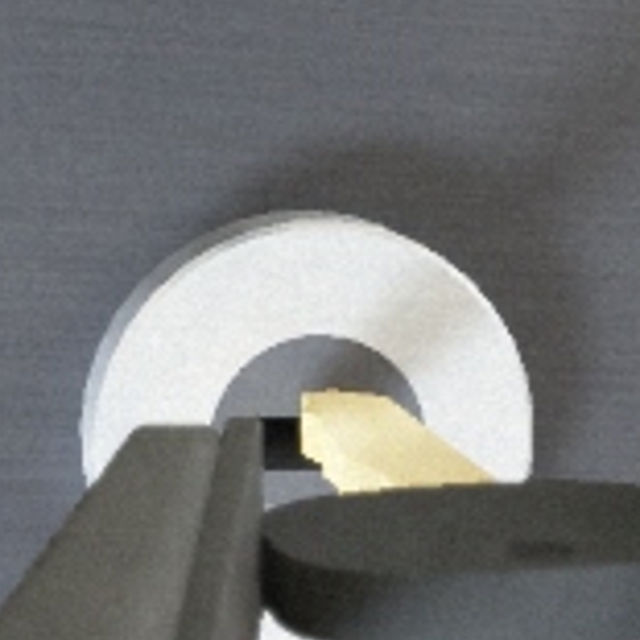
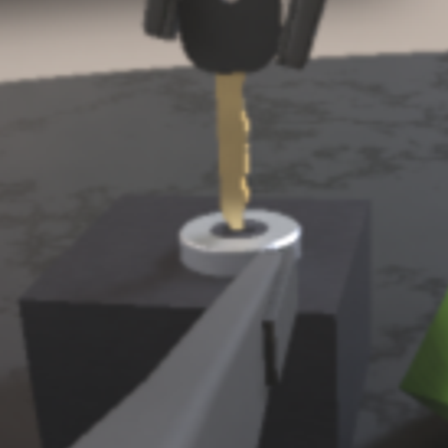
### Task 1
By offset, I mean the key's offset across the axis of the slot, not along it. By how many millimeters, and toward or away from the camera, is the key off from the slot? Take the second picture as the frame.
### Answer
2.0 mm toward the camera.
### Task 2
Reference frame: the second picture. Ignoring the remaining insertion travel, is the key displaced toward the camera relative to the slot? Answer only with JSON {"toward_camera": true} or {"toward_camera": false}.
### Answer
{"toward_camera": true}
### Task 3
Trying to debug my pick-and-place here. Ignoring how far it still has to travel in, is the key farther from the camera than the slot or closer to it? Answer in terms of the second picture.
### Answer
Closer
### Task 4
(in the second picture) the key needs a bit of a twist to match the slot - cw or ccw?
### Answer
cw
